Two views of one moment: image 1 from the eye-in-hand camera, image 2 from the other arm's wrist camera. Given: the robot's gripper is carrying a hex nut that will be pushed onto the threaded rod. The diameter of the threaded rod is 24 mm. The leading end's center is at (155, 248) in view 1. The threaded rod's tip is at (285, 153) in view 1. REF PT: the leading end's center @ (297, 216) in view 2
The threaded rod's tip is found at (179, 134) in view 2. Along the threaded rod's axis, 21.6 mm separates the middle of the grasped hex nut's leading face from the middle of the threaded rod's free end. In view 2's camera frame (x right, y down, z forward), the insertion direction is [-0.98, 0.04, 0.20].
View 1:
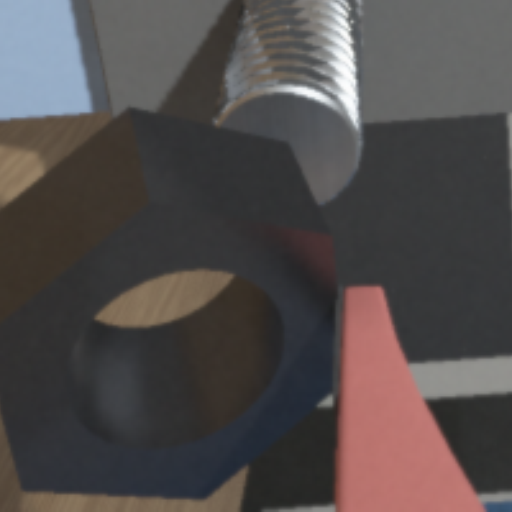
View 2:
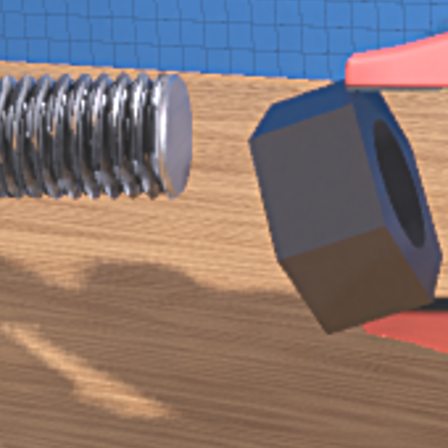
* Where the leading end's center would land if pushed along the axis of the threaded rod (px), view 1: (182, 150)
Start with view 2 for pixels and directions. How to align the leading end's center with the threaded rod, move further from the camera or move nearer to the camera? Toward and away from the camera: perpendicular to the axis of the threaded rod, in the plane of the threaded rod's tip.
Nearer
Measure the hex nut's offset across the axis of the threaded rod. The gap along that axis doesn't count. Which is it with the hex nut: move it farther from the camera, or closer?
Move it closer to the camera, 3.1 mm.
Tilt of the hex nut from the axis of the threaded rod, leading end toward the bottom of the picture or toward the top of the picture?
Down
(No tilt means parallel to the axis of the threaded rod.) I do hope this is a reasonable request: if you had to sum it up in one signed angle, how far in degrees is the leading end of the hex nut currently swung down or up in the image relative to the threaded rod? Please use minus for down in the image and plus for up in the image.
-17°
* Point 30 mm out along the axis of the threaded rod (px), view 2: (338, 133)
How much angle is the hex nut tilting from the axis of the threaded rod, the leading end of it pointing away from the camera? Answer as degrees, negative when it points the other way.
+6
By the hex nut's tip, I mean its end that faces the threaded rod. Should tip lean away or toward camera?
toward
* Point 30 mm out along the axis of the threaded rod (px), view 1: (268, 297)
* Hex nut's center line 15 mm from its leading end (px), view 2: (372, 192)
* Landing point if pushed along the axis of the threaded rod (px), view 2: (183, 217)
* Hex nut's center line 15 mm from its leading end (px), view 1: (172, 328)
